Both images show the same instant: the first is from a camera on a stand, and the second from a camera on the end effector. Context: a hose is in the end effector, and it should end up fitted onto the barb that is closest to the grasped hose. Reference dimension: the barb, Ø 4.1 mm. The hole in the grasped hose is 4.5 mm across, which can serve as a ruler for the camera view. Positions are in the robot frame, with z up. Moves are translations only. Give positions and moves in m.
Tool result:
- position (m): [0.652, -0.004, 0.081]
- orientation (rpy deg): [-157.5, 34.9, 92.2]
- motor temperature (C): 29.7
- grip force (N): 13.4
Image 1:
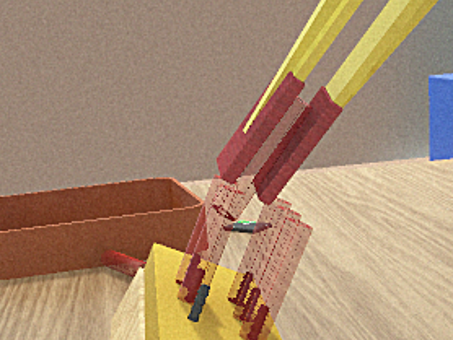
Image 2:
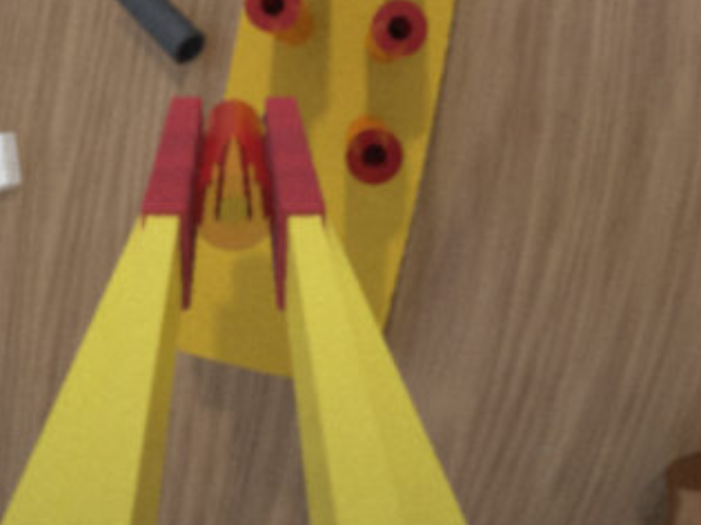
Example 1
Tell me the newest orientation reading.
[-157.5, 34.9, 92.2]
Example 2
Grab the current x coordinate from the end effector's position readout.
0.652
